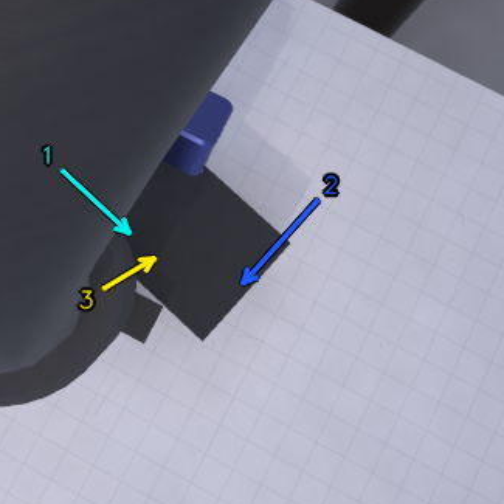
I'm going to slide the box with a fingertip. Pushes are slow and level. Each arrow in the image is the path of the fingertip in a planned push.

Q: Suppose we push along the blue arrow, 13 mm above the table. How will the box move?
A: It slides, and turns clockwise by about 35° (seen from above).
